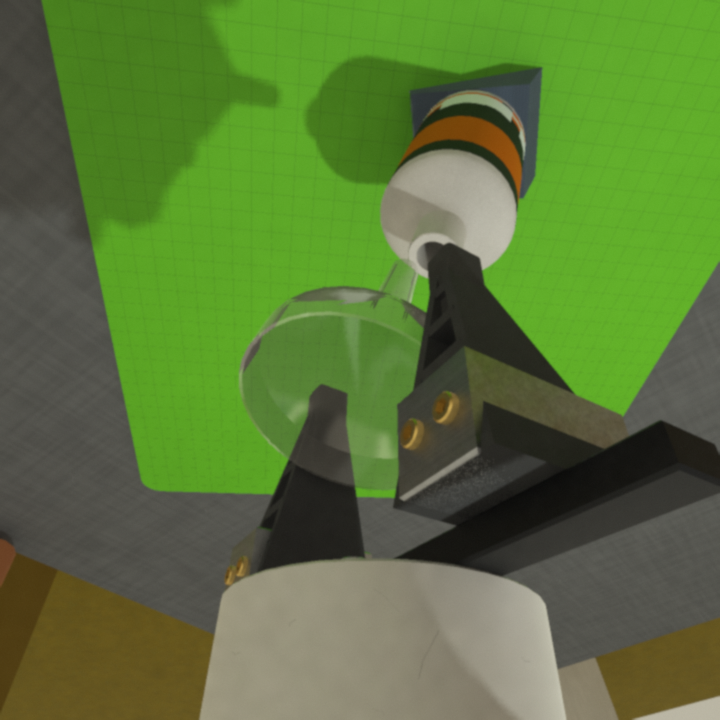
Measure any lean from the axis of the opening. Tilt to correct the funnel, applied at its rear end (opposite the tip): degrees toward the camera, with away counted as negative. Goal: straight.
-3°
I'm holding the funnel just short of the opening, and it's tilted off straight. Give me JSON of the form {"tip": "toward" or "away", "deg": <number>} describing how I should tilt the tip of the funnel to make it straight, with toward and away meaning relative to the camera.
{"tip": "toward", "deg": 3}
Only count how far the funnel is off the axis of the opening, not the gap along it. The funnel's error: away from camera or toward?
Toward the camera.
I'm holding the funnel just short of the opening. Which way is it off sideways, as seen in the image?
Left.
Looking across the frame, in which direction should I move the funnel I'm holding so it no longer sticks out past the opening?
To the right.
